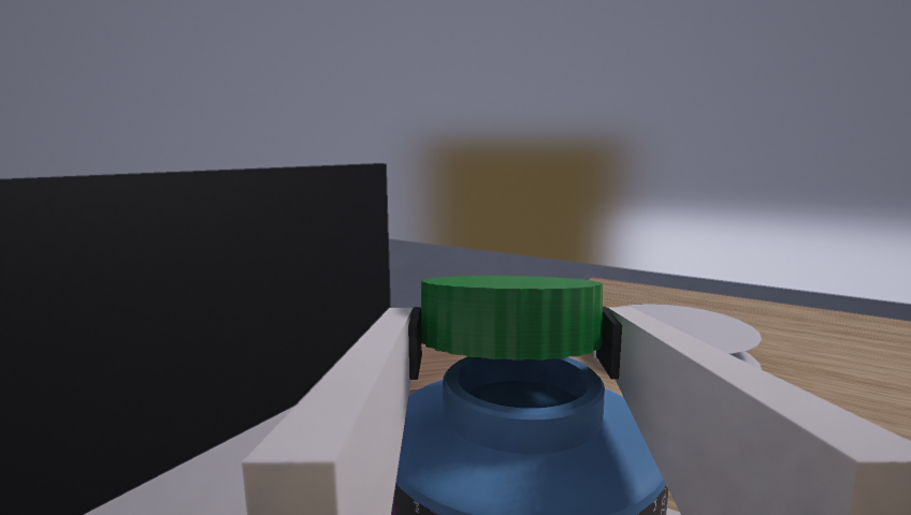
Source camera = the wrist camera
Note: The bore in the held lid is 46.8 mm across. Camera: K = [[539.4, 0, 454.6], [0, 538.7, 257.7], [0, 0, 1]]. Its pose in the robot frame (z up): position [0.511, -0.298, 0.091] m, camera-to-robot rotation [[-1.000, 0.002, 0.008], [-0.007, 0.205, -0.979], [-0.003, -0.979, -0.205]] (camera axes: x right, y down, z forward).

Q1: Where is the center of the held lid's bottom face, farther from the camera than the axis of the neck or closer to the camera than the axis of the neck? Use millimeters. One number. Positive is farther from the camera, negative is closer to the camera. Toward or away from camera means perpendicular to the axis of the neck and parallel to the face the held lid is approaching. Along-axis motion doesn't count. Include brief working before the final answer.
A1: Leading end at (509, 340), neck at (522, 377)
Gap along the axis ≈ 9.1 mm
Pushed straight on, it lands at (509, 370)
Its miss has a component of 6.5 px farther from the camera
Scale that way ≈ 1.42 px/mm
Offset = 6.5 / 1.42 = 4.6 mm
So: +4.6

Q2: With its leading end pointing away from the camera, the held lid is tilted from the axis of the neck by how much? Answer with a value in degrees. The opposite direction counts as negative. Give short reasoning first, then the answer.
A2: Leading end at (509, 340)
10 mm back along its center line: (510, 306)
If it were straight, that would be at (510, 307)
The difference has a component of 1.8 px farther from the camera
At about 1.02 px/mm, that's 1.8 / 1.02 = 1.8 mm
Its rear end leans asin(1.8 / 10) = 10° that way, so its leading end points closer to the camera
So: -10

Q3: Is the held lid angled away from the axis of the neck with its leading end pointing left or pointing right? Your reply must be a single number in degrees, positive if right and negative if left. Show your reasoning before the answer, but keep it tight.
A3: Leading end at (509, 340)
10 mm back along its center line: (510, 306)
If it were straight, that would be at (510, 307)
The difference has a component of 0.3 px left
At about 3.49 px/mm, that's 0.3 / 3.49 = 0.1 mm
Its rear end leans asin(0.1 / 10) = 1° that way, so its leading end points right
So: +1

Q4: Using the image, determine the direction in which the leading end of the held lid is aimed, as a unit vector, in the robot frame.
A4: [0.01, 0.18, -0.98]

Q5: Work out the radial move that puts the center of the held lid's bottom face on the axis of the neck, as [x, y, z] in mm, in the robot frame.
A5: [-3.3, 5.0, 0.0]

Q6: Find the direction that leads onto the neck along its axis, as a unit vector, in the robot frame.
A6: [0.00, 0.00, -1.00]

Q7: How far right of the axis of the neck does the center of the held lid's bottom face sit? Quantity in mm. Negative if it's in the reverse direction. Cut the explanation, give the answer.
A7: -3.9

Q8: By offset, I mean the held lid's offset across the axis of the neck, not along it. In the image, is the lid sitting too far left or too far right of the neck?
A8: Left

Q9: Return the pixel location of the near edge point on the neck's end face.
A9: (522, 414)

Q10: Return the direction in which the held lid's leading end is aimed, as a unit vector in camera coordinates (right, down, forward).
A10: [-0.01, 1.00, 0.03]

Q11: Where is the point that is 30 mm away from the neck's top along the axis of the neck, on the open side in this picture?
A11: (524, 274)
